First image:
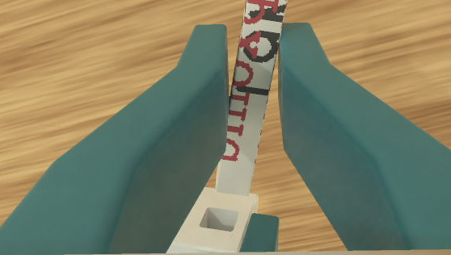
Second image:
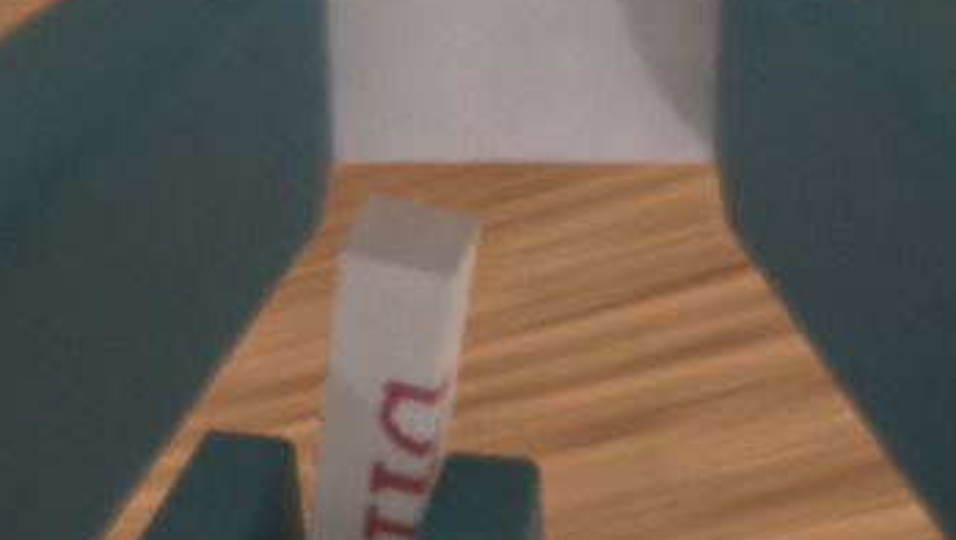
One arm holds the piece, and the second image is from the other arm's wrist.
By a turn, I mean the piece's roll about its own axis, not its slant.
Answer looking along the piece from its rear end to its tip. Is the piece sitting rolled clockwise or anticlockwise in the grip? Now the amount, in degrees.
0°
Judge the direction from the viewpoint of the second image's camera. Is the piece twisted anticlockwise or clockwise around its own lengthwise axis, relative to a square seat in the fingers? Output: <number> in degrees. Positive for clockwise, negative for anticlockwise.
0
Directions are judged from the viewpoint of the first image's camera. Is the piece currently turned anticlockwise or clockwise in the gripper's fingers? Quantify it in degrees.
0°
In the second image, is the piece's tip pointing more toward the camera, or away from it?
toward
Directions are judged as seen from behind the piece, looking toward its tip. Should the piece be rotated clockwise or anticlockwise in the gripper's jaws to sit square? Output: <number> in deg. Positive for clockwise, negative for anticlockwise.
0
